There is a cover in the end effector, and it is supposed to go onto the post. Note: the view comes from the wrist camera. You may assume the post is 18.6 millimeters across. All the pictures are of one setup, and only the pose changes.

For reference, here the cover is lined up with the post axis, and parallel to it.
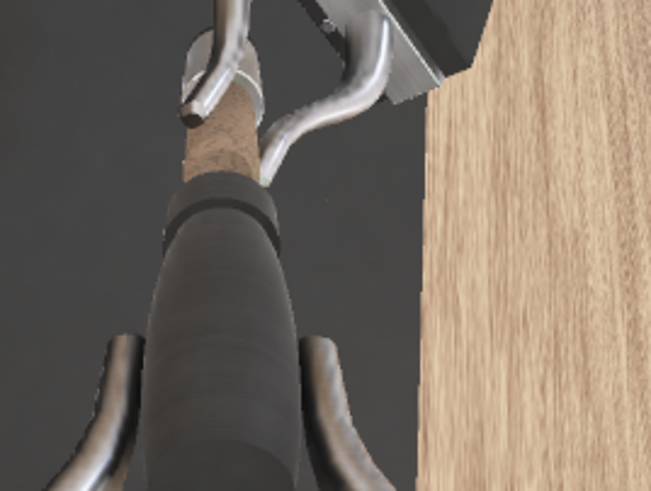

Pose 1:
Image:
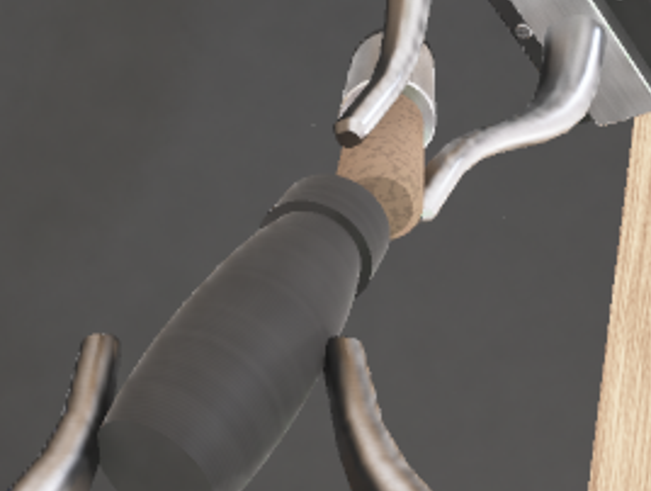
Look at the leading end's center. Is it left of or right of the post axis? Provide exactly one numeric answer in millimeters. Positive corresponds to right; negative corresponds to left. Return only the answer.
-7.8

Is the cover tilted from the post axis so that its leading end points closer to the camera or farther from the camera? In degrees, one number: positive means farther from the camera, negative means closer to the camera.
-2

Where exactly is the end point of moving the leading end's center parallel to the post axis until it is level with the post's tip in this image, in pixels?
(336, 214)

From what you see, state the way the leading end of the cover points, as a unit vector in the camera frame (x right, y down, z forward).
[0.49, -0.45, 0.75]

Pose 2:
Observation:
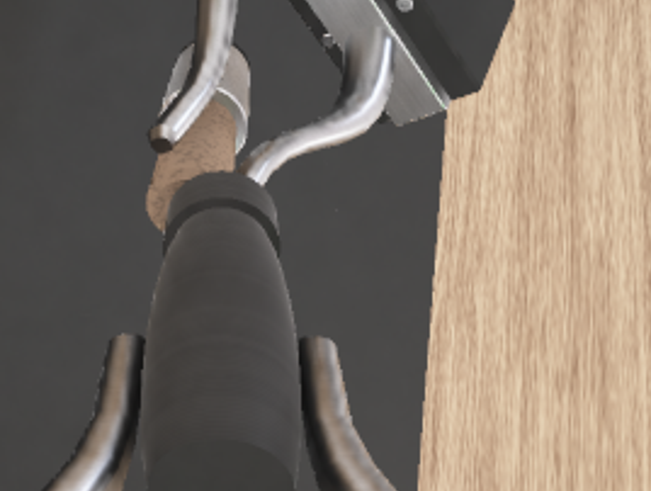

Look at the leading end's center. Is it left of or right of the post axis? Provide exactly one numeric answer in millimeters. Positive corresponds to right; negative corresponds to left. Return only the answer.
7.5

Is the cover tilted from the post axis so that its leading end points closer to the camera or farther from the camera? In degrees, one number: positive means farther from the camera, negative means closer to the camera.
1

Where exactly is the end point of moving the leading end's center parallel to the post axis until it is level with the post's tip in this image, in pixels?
(222, 212)

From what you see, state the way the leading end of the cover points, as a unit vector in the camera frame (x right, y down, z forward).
[0.04, -0.47, 0.88]

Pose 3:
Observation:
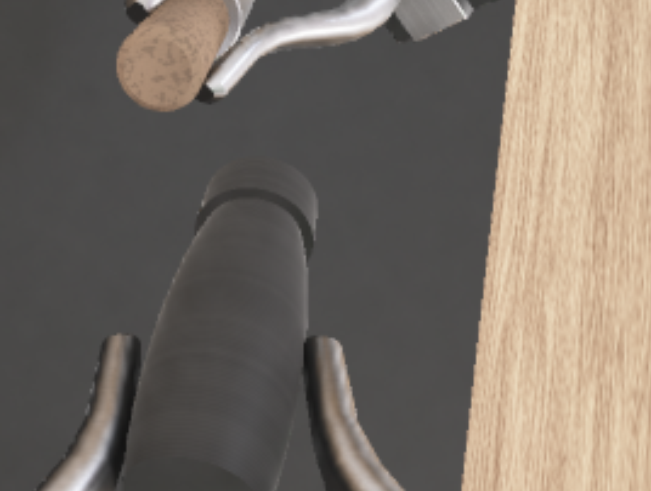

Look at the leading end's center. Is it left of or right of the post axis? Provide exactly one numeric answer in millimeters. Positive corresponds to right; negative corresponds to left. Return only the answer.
29.9

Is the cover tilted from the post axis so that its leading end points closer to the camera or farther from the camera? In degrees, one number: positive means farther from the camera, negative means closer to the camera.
-6

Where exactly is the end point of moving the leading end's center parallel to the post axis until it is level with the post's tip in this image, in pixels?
(264, 187)

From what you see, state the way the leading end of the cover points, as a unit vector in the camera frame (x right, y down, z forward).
[0.20, -0.55, 0.81]

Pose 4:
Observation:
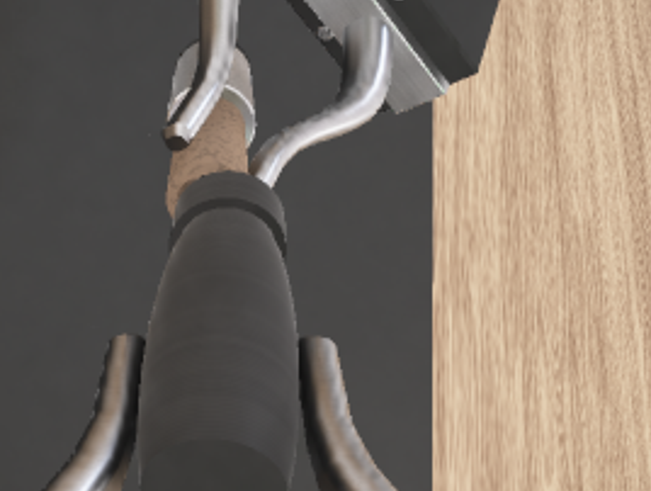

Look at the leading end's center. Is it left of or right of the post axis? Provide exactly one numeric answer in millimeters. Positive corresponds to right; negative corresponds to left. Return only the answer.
4.6

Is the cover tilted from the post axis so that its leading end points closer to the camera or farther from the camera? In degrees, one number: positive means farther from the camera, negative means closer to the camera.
0

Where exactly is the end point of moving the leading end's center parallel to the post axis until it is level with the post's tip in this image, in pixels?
(228, 206)

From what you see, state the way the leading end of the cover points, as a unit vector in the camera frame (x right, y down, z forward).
[0.07, -0.47, 0.88]

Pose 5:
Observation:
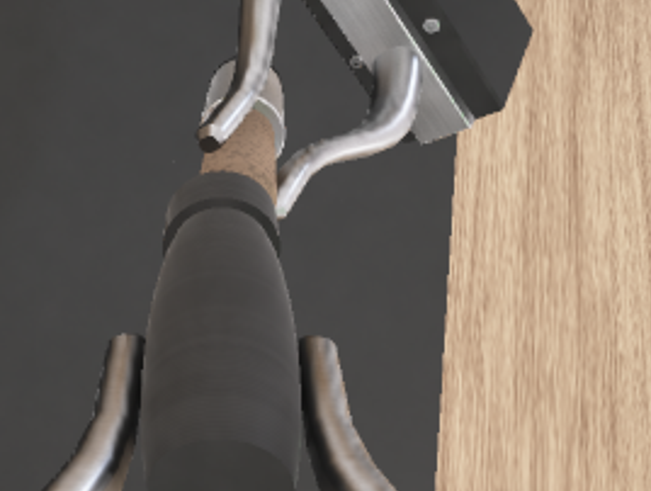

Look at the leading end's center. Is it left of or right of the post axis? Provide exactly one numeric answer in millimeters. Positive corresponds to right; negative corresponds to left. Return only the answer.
-2.8

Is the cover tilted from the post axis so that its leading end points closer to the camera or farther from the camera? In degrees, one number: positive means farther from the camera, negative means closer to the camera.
-3

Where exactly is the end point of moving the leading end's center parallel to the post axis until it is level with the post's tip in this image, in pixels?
(224, 196)

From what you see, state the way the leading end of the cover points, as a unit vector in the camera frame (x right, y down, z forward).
[0.04, -0.47, 0.88]

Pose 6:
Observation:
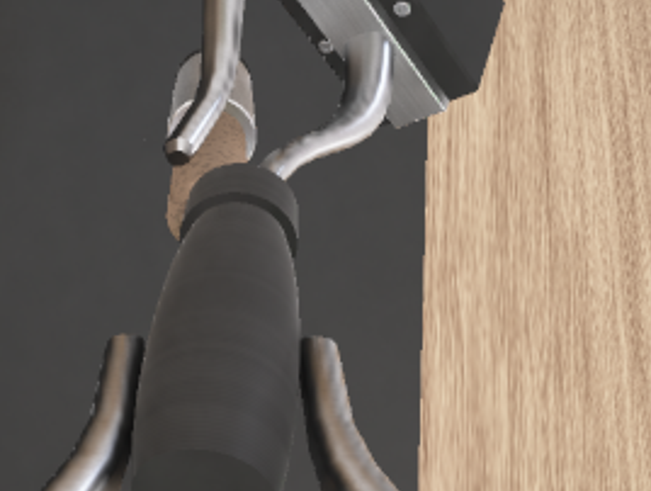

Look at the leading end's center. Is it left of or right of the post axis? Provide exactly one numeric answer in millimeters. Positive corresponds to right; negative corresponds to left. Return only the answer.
7.1

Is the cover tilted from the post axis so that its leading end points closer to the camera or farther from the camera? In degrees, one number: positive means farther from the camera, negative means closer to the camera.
-3

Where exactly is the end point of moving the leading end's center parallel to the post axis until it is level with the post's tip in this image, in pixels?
(241, 203)

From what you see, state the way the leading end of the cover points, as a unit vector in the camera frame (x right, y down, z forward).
[0.13, -0.51, 0.85]

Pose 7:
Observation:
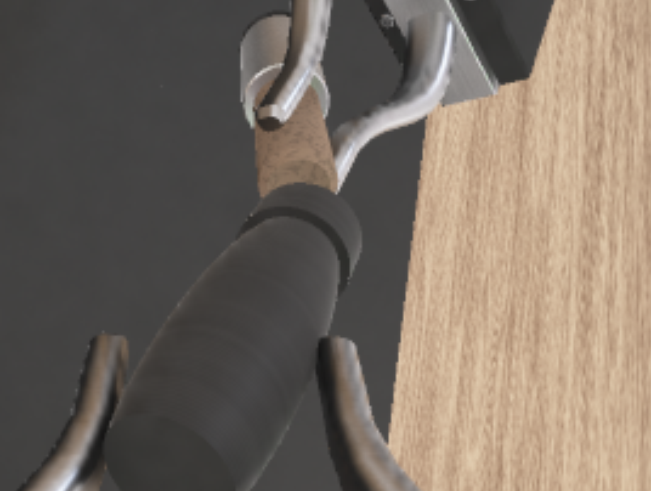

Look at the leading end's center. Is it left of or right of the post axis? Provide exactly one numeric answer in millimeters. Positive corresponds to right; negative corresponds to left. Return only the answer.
0.1

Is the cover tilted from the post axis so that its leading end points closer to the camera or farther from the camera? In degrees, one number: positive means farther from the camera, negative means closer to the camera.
10

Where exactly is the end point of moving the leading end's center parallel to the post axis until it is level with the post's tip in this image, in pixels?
(299, 187)

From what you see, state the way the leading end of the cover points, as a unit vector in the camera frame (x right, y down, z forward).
[0.39, -0.40, 0.83]
